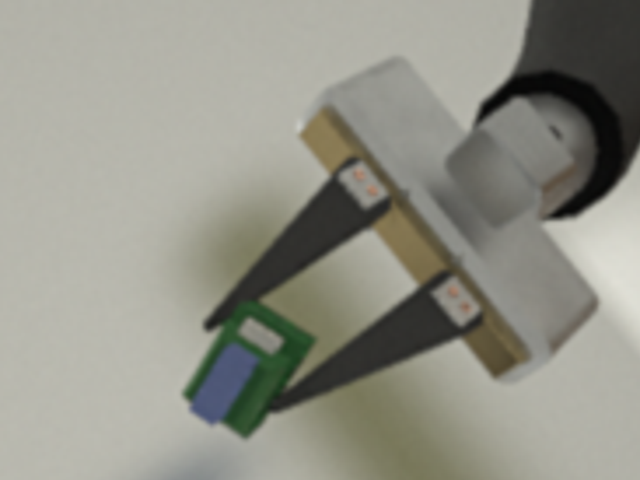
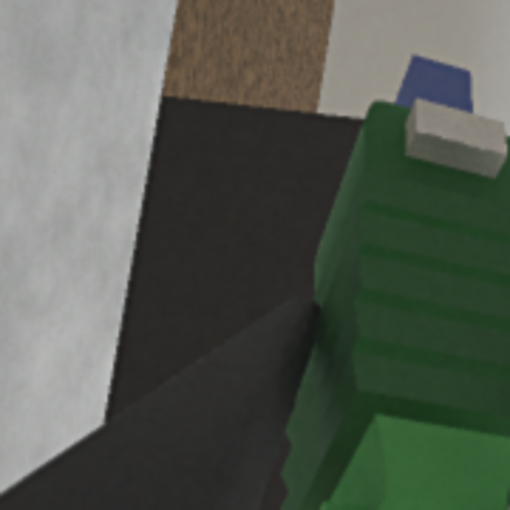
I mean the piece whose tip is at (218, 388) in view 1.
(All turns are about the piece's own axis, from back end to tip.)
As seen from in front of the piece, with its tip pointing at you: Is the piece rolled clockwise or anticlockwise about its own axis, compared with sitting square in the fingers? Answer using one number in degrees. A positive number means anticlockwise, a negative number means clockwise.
19
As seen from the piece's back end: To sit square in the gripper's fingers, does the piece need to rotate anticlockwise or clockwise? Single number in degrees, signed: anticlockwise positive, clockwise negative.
19
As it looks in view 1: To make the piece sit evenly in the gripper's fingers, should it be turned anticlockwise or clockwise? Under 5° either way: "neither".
Clockwise
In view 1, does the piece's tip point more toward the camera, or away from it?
Toward
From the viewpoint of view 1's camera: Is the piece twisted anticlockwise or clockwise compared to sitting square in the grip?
Anticlockwise
